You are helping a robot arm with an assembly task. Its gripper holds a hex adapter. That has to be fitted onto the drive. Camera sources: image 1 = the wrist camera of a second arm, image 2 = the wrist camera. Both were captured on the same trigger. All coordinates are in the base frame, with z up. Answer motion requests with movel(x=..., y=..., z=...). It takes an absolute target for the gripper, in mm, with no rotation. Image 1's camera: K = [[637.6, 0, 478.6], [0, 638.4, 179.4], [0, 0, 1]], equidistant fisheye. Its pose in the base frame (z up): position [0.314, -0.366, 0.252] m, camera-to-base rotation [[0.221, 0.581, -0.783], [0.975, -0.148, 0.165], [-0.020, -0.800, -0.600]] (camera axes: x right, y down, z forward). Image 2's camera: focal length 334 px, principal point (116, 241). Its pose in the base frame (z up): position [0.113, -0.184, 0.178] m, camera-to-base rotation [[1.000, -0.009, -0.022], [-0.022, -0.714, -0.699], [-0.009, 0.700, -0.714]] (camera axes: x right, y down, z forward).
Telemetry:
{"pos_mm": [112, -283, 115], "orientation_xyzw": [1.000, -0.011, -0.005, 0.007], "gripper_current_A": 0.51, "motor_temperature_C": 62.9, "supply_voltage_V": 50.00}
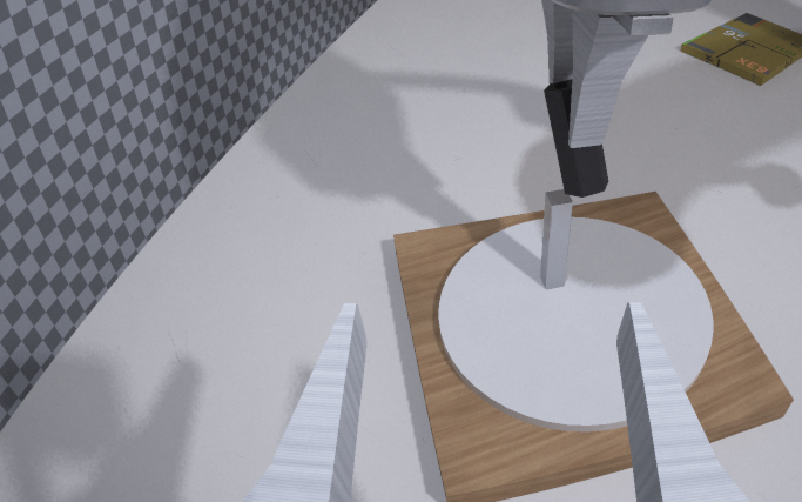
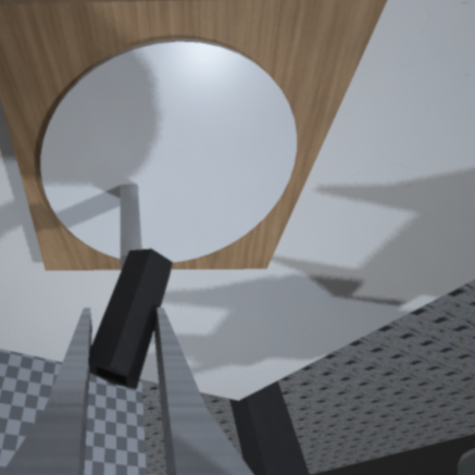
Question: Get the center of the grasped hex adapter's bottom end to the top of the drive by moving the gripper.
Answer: movel(x=105, y=-292, z=107)
